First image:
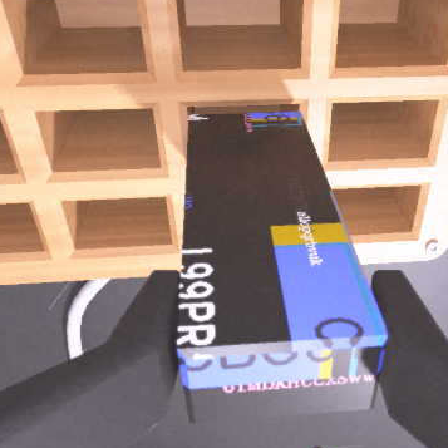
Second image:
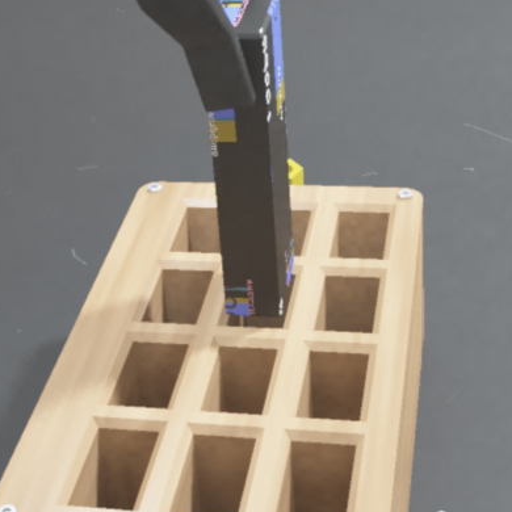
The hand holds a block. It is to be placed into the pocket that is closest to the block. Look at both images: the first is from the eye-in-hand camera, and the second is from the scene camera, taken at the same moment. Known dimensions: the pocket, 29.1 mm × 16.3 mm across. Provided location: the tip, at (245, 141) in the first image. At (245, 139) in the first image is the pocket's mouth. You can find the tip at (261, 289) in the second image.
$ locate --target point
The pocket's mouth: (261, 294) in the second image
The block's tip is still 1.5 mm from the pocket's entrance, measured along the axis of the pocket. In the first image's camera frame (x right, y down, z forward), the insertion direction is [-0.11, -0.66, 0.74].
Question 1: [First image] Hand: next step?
It's lined up and straight, so slide it straight in.
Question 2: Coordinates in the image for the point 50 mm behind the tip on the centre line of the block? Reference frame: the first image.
(262, 246)
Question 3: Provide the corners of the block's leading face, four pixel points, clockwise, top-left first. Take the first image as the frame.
(193, 117), (296, 114), (294, 163), (197, 167)
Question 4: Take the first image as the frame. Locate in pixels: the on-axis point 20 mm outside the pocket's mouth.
(250, 173)
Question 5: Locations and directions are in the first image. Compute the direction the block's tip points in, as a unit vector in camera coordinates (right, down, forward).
[-0.11, -0.66, 0.75]
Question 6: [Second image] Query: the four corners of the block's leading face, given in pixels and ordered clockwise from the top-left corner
(245, 264), (290, 266), (277, 317), (230, 314)
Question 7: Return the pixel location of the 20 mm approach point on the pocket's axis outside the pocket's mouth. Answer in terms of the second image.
(257, 235)
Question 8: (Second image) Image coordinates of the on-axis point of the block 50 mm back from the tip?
(250, 135)
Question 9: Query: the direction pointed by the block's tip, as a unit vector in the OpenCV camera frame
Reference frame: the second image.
[0.09, 0.88, 0.46]
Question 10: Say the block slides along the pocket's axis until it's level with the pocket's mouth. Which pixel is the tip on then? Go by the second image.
(261, 294)
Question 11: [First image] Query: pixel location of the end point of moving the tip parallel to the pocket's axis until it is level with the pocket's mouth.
(245, 139)
